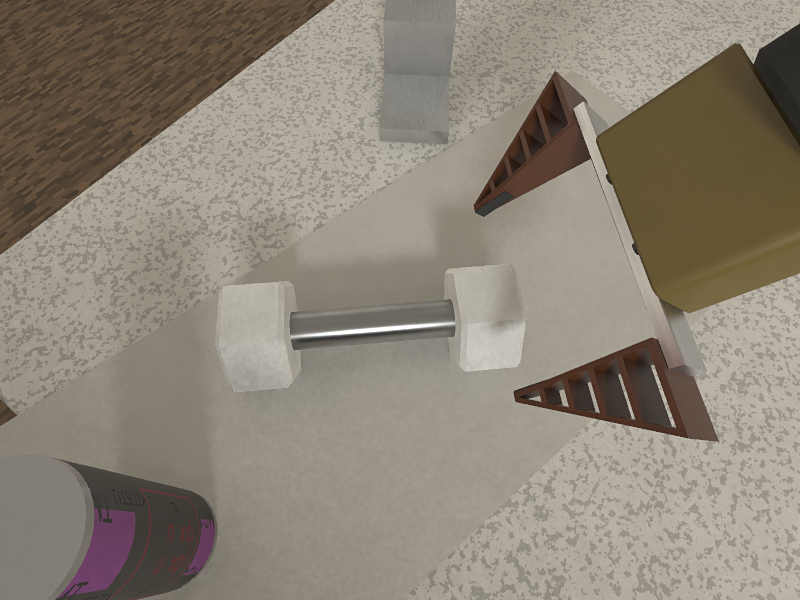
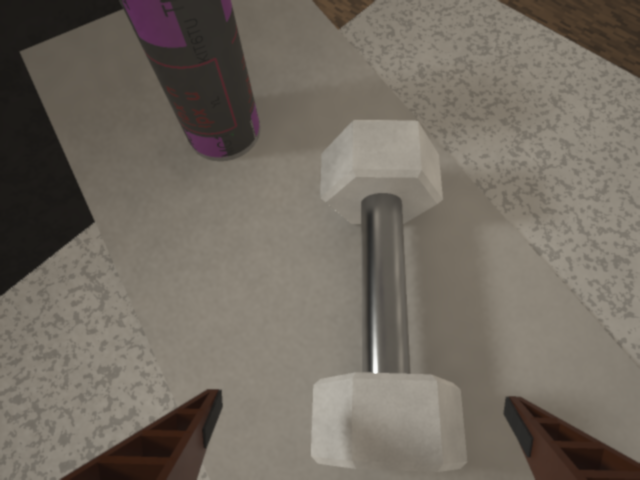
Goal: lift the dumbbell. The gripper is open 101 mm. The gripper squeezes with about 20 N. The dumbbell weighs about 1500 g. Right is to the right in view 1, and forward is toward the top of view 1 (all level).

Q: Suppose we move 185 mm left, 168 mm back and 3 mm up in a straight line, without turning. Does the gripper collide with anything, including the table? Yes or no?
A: Yes
